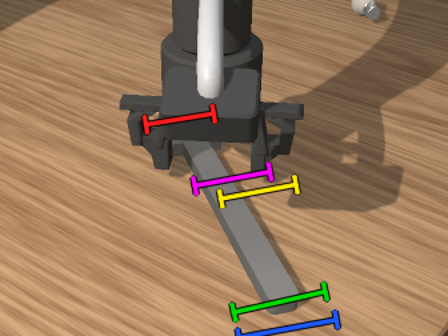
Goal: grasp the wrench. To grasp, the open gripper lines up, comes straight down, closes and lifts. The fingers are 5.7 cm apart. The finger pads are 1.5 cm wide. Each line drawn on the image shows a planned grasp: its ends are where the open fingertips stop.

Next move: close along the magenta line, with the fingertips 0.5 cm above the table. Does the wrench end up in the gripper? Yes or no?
Yes
